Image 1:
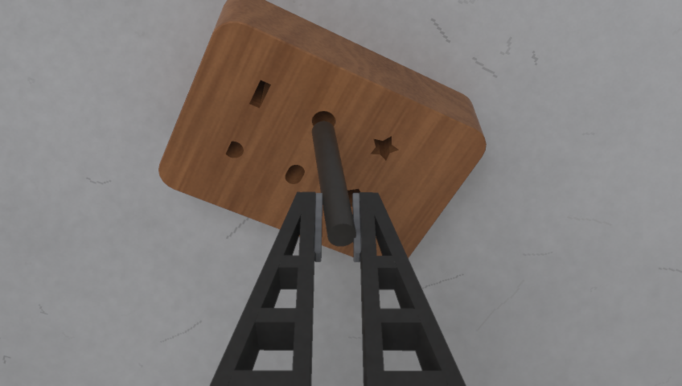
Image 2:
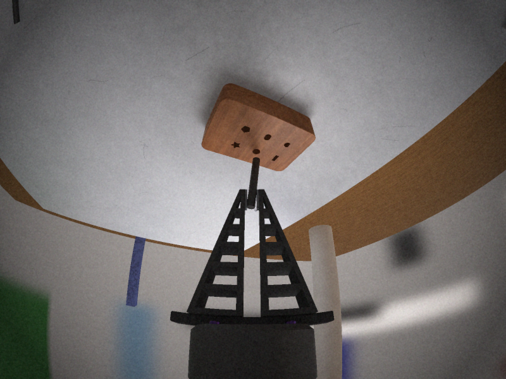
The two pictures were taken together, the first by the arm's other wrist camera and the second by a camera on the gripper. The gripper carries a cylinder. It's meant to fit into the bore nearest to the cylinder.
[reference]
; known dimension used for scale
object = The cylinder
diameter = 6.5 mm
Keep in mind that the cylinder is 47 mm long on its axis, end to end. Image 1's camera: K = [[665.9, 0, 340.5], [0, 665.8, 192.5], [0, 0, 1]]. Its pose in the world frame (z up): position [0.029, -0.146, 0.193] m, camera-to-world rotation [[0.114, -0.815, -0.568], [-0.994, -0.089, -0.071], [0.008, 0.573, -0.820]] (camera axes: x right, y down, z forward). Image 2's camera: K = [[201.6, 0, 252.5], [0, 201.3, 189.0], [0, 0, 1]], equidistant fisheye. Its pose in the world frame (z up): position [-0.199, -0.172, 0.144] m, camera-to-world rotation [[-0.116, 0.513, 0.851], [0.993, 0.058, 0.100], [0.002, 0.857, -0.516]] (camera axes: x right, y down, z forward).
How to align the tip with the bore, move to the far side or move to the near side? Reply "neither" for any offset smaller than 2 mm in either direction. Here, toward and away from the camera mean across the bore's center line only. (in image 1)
neither
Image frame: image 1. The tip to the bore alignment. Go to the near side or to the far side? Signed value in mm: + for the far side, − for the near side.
1.4
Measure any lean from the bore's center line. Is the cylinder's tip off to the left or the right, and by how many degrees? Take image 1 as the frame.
The left, 6°
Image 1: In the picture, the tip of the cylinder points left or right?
left
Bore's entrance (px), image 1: (323, 121)
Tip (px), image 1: (323, 131)
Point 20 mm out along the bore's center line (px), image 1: (322, 158)
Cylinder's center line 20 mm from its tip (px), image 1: (330, 170)
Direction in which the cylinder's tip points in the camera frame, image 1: [-0.11, -0.57, 0.82]
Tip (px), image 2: (256, 159)
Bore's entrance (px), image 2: (256, 151)
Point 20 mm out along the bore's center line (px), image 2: (256, 169)
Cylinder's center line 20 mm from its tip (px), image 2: (254, 178)
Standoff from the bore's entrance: 8.0 mm
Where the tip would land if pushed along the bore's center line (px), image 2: (256, 152)
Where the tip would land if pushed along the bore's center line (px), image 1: (323, 117)
